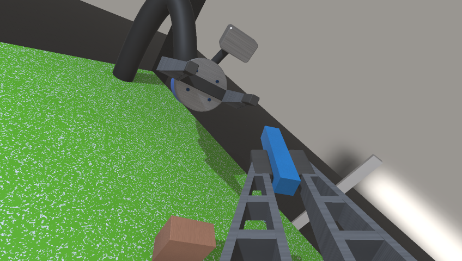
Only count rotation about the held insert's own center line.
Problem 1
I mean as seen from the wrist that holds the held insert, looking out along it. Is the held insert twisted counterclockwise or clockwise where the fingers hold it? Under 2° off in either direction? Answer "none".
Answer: clockwise

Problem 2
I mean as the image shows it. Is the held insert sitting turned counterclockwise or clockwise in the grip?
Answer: clockwise
